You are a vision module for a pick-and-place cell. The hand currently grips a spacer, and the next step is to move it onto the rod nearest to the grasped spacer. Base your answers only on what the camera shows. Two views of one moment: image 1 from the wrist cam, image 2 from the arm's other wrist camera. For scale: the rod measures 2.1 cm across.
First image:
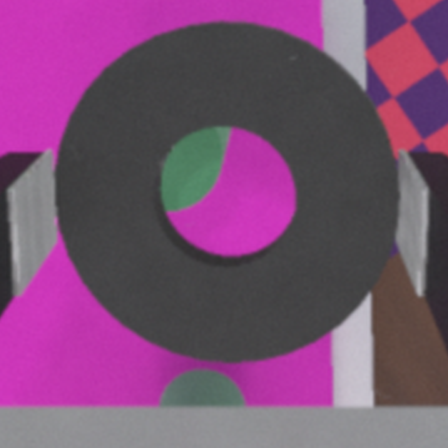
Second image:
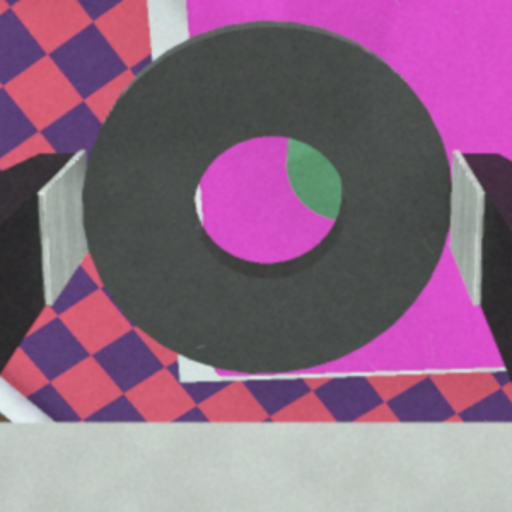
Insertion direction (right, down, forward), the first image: [0.00, -0.14, 0.99]
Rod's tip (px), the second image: (347, 164)
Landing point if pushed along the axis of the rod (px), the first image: (233, 163)
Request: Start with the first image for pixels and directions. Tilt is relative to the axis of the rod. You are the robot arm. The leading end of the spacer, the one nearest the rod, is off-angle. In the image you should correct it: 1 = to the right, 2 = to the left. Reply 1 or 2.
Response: 2
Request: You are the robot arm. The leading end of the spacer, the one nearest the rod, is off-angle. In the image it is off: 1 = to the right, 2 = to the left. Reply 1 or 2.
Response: 1
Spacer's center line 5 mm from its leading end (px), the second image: (270, 207)
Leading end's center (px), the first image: (228, 188)
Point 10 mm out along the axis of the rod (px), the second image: (349, 184)
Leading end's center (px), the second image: (269, 195)
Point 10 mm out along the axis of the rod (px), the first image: (157, 167)
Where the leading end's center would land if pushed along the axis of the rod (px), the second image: (274, 156)
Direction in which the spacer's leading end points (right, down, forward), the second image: [-0.10, -0.25, 0.96]
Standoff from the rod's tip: 18.9 mm
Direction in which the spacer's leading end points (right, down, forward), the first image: [0.10, -0.15, 0.98]
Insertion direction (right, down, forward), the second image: [0.00, -0.26, 0.97]
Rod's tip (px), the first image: (164, 155)
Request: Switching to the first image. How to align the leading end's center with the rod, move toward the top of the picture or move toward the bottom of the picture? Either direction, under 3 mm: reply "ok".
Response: ok
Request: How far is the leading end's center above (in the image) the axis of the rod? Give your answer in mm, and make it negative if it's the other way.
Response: -1.5
